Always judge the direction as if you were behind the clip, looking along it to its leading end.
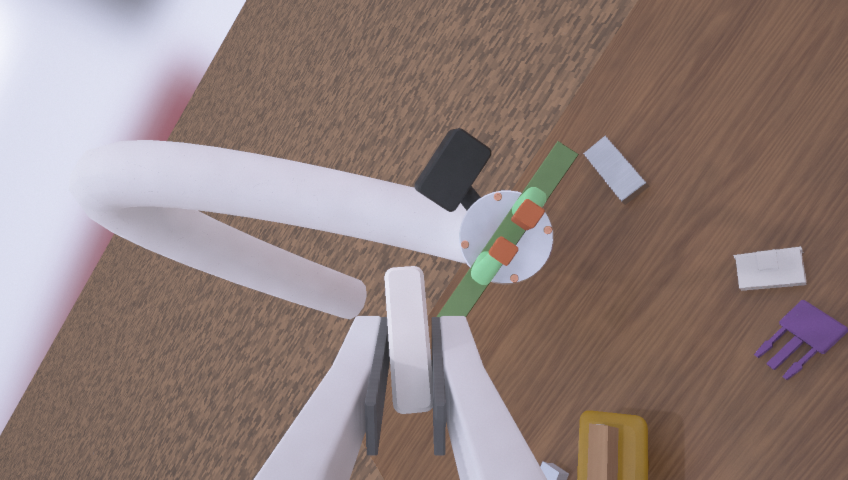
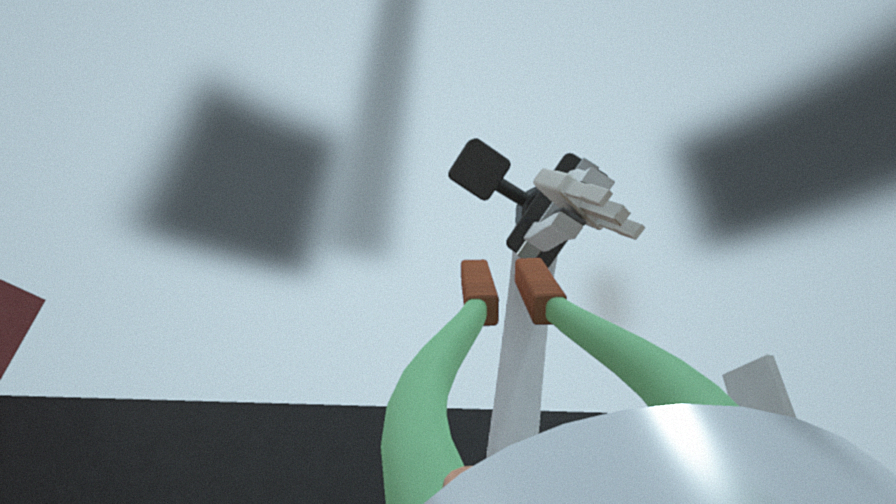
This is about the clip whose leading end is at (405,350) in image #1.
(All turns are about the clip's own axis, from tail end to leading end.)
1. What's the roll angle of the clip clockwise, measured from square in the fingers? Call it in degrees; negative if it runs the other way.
-4.9
